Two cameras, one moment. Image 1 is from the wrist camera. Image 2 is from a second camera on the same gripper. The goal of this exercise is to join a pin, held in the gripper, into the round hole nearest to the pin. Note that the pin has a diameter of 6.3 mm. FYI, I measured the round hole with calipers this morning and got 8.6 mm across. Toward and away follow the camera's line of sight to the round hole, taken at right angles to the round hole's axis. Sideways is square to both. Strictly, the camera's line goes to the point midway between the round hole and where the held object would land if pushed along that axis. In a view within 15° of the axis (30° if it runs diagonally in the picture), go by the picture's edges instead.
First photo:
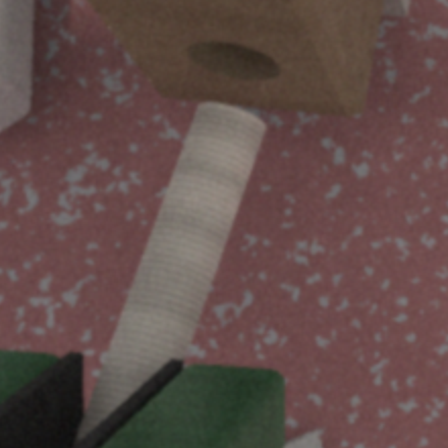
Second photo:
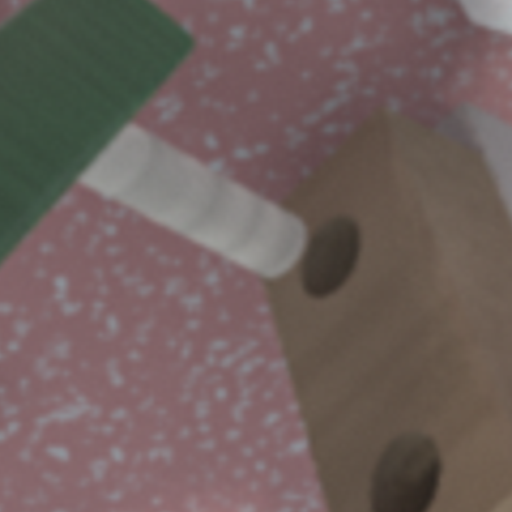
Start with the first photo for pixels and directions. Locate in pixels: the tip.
[232, 117]
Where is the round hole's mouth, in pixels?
[234, 61]
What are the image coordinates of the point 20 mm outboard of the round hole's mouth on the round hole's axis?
[190, 257]
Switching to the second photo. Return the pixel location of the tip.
[280, 246]
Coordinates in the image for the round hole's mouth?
[330, 255]
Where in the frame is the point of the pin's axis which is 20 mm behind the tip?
[127, 164]
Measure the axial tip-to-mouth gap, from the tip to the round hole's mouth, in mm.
5.8 mm
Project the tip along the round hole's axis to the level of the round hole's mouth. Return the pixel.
[323, 262]
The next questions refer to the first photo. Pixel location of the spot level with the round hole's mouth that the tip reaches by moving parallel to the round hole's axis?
[244, 62]
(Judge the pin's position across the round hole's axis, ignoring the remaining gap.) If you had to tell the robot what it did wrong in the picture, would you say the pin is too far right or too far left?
I'd say it's too far right.
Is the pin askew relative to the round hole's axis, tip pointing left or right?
Right
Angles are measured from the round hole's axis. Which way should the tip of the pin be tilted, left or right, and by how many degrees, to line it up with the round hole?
Left, 6 degrees
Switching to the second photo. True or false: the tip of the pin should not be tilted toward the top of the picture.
False
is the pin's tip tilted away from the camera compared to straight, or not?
yes
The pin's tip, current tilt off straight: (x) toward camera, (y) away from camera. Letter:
y
